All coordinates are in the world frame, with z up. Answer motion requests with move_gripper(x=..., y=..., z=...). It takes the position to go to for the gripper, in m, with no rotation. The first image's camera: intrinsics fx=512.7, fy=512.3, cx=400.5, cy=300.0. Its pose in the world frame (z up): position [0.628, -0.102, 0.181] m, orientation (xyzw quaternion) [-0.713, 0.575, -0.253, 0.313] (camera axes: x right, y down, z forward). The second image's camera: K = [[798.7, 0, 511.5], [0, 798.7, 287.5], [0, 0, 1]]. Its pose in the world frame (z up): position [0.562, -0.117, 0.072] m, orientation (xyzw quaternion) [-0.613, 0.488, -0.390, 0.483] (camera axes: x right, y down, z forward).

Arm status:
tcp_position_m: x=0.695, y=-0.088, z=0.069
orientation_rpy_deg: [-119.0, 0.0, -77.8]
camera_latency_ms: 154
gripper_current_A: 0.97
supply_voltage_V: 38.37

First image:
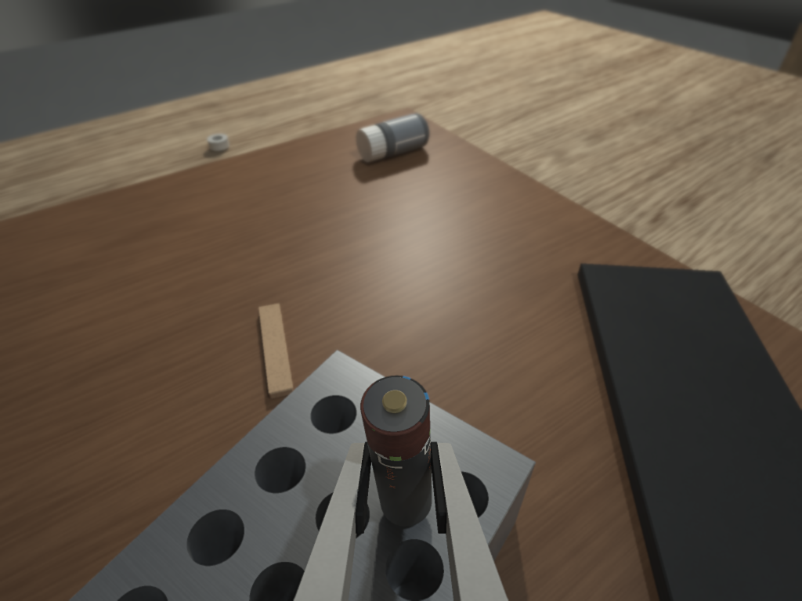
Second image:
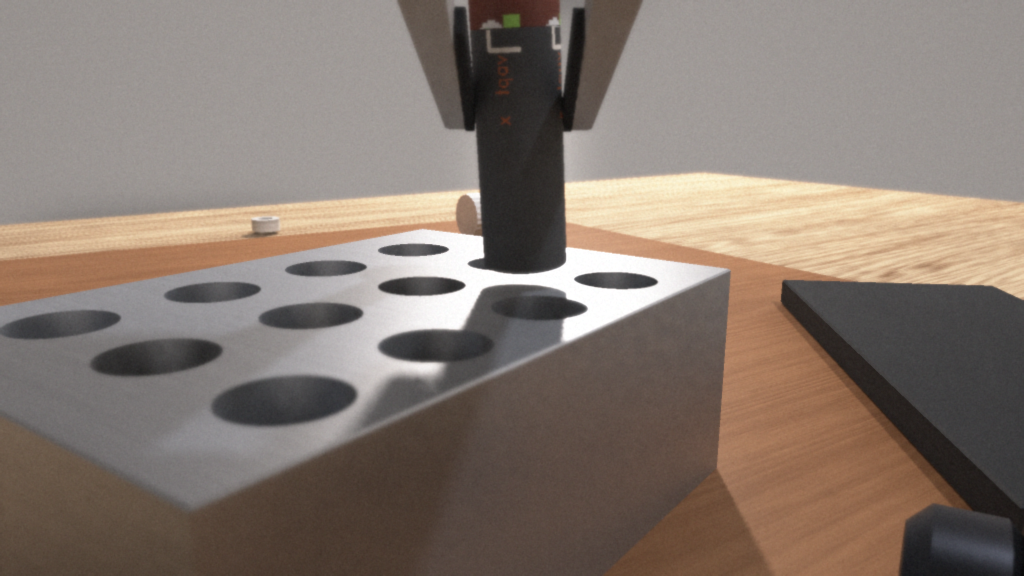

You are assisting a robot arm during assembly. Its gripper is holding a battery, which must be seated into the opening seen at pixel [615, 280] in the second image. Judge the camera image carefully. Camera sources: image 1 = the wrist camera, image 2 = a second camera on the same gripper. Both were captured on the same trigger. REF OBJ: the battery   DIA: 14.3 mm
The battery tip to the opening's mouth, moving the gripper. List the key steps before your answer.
Now at x=0.695, y=-0.088, z=0.069
Move by x=0.006, y=-0.015, z=-0.003
x: 0.695 + 0.006 = 0.701
y: -0.088 - 0.015 = -0.103
z: 0.069 - 0.003 = 0.066
Answer: move_gripper(x=0.701, y=-0.103, z=0.066)
